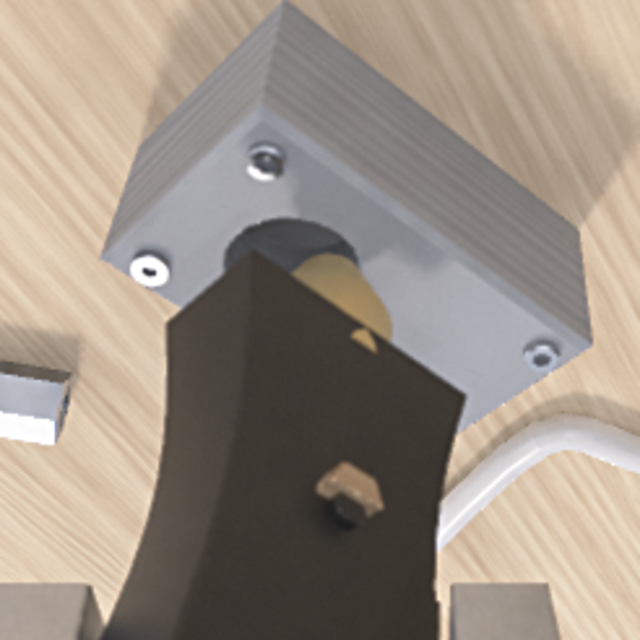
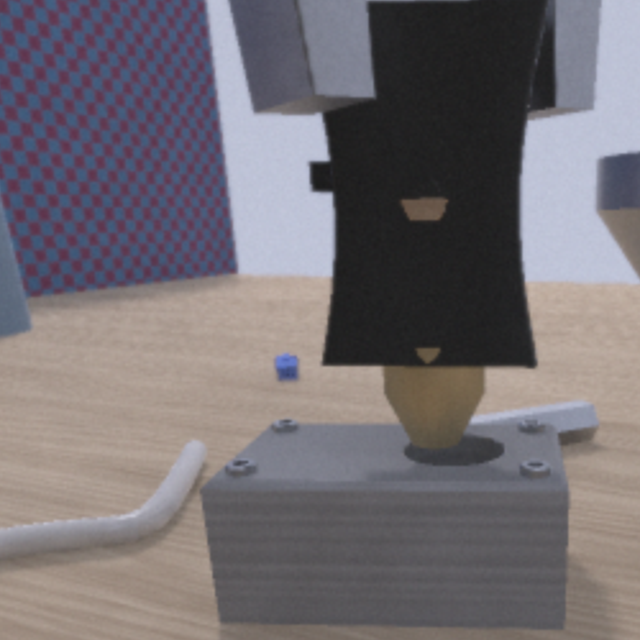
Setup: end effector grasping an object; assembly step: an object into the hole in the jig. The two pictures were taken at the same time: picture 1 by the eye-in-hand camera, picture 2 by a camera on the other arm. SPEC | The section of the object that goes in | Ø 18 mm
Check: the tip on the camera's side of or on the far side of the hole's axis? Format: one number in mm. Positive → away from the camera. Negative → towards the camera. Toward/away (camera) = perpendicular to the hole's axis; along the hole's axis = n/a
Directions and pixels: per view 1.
-2.7
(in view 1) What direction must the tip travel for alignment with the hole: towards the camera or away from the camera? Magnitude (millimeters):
away, 2.7 mm
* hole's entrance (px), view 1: [292, 271]
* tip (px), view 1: [330, 277]
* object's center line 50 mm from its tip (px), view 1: [287, 604]
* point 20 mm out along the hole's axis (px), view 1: [275, 378]
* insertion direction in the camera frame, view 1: [0.04, -0.64, 0.77]
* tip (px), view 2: [435, 441]
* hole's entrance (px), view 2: [454, 448]
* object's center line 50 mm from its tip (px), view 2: [429, 141]
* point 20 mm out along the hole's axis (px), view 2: [451, 344]
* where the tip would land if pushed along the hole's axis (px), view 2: [436, 457]
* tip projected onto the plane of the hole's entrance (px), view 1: [332, 262]
